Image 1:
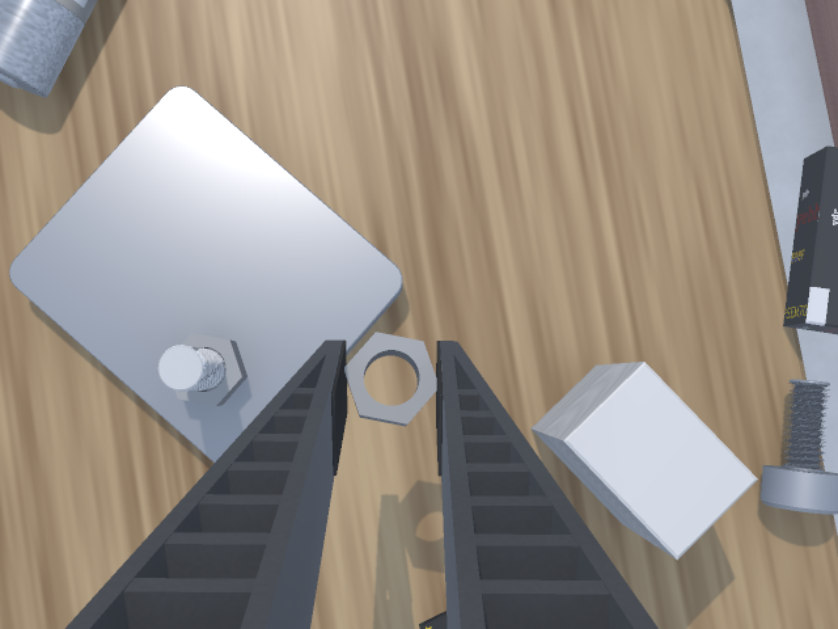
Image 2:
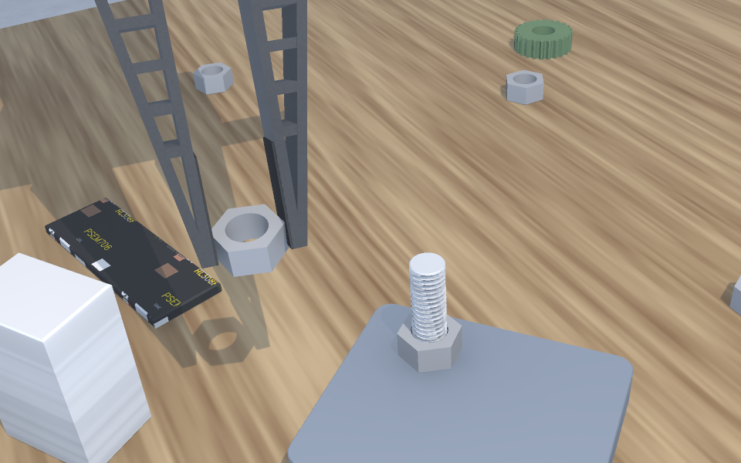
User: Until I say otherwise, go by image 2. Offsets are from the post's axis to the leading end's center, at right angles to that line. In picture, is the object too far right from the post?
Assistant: No

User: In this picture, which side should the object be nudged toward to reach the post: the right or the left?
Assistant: It should be nudged toward the right.

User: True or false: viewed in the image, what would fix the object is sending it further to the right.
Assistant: True

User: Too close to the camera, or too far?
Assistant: Too close.

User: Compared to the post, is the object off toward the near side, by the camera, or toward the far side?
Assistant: Toward the near side, 6.7 mm.

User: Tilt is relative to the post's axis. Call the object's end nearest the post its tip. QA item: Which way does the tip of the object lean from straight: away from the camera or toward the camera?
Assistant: The tip leans 6° away from the camera.
